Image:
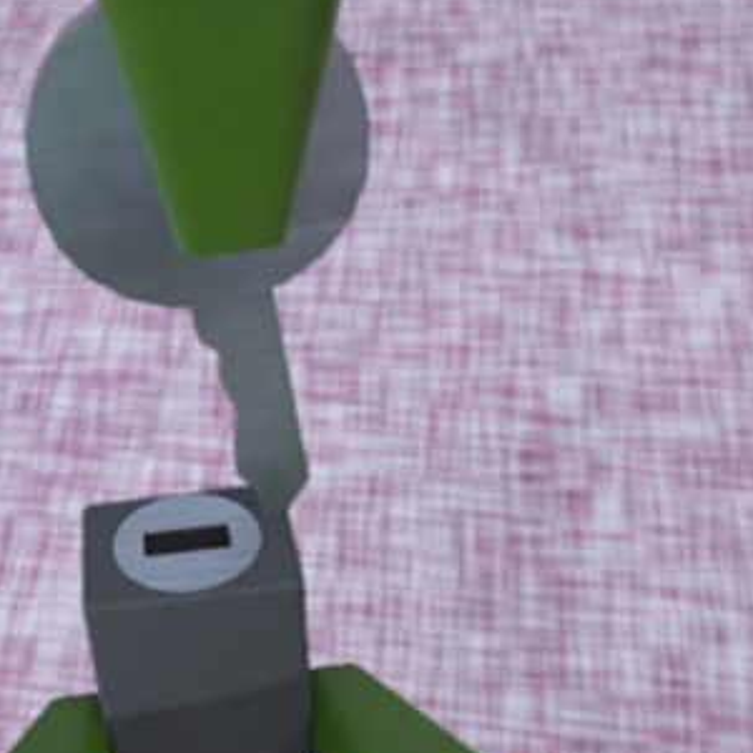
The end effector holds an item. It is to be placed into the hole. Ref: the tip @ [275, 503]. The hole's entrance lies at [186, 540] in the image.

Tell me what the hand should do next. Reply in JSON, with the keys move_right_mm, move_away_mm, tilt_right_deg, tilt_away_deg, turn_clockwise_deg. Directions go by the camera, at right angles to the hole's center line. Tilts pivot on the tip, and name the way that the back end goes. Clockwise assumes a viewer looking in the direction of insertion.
{"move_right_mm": -8.1, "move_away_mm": -3.8, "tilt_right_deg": 7, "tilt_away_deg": 1, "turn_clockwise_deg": 0}
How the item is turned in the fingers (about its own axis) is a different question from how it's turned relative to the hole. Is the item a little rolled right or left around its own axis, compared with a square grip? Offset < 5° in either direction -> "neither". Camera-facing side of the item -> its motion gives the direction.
neither
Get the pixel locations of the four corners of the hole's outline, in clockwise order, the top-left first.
[142, 533], [228, 523], [232, 547], [144, 558]
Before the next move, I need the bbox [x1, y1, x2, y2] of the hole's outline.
[142, 523, 232, 558]
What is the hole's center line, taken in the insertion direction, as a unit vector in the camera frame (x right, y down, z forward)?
[0.12, 0.85, 0.52]
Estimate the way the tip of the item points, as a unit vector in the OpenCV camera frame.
[0.23, 0.82, 0.52]
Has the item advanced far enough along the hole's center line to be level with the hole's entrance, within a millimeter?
Yes
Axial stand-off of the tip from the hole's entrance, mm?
0.3 mm
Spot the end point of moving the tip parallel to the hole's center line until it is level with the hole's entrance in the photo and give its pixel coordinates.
[275, 505]
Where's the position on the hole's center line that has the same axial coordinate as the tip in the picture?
[186, 538]
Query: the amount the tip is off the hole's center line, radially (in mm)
8.9 mm
